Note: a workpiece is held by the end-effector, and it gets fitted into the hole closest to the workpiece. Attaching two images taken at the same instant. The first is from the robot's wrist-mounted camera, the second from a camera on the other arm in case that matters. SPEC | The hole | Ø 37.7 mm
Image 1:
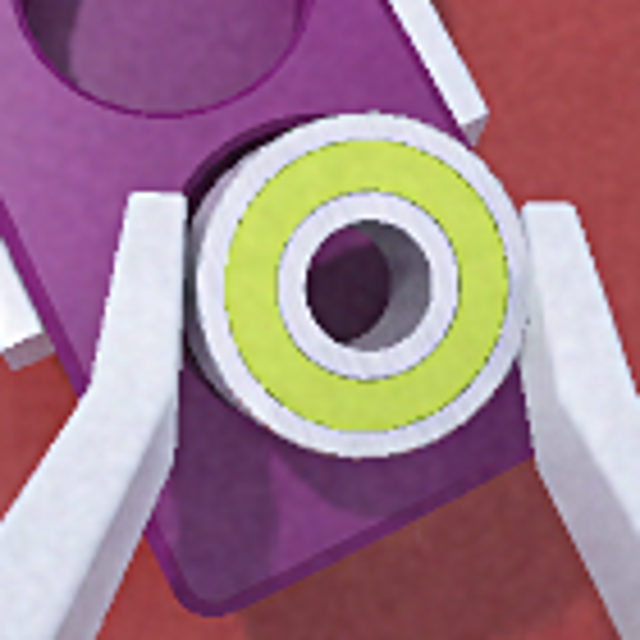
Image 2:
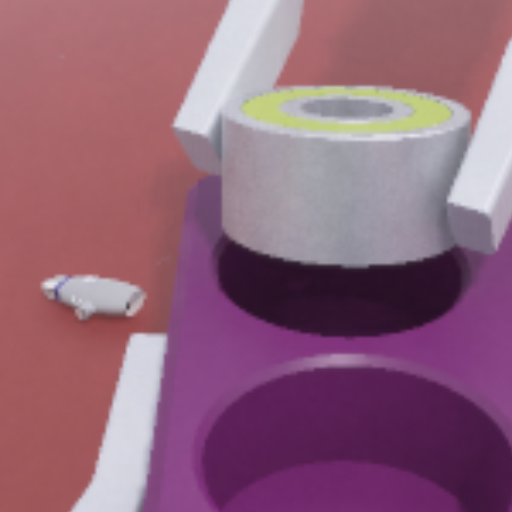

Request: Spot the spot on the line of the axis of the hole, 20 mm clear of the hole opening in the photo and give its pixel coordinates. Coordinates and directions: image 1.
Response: (343, 241)

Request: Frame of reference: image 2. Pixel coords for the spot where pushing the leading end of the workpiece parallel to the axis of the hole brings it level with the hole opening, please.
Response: (341, 254)

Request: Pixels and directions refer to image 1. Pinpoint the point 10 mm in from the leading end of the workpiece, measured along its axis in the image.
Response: (353, 285)

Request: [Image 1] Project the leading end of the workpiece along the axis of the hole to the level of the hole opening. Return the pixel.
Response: (328, 291)

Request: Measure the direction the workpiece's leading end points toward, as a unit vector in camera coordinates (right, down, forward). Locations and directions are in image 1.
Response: [-0.05, 0.16, 0.99]

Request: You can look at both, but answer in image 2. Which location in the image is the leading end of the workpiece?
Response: (343, 223)

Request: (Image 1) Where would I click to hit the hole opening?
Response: (321, 271)

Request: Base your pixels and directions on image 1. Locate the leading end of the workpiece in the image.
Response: (334, 284)

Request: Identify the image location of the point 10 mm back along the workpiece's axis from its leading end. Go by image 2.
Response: (345, 159)

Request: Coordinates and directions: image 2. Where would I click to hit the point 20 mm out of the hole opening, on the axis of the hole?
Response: (347, 141)

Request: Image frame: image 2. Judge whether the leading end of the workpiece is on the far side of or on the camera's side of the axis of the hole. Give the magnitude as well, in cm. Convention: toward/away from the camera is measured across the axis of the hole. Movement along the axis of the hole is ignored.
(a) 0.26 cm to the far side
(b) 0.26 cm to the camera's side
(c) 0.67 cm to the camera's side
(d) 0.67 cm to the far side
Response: a

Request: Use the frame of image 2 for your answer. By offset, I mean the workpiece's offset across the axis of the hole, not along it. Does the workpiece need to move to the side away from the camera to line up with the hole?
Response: No

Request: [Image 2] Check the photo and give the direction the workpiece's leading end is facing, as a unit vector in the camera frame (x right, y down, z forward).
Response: [0.02, 0.95, 0.30]

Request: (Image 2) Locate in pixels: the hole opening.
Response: (340, 263)

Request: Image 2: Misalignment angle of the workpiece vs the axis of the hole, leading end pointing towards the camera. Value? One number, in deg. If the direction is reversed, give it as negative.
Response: 10

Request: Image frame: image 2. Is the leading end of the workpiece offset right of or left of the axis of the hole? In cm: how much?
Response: 0.01 cm right

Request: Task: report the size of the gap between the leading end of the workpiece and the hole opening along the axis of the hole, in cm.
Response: 0.54
